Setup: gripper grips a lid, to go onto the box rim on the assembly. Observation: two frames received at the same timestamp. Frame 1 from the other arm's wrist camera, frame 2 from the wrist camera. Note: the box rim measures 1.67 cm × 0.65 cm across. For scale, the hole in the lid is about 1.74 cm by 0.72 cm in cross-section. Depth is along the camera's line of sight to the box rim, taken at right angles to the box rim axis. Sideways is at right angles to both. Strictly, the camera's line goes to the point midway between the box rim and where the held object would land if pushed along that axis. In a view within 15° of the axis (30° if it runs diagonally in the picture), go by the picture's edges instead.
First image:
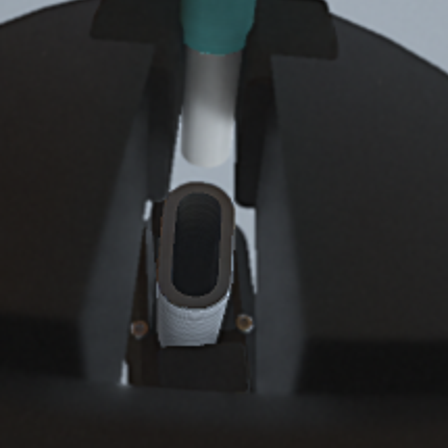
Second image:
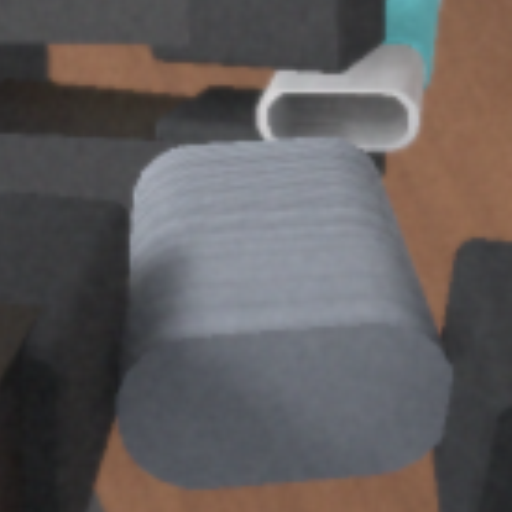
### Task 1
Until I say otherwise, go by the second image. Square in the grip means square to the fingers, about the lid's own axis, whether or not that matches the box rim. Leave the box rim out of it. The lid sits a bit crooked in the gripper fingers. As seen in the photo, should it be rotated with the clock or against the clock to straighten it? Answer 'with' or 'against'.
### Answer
with
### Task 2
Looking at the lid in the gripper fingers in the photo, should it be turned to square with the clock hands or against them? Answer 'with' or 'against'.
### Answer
with
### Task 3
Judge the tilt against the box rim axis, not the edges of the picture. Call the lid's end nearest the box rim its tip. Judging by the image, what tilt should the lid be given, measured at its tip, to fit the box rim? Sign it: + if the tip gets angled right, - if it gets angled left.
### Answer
11°
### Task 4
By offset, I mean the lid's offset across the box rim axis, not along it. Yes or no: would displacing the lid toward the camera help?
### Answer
Yes
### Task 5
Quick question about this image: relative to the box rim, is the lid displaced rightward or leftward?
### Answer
It's displaced leftward.
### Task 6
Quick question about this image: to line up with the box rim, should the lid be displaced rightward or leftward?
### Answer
It should be displaced rightward.
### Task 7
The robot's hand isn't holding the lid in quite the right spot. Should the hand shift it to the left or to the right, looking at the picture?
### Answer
It should shift it to the right.
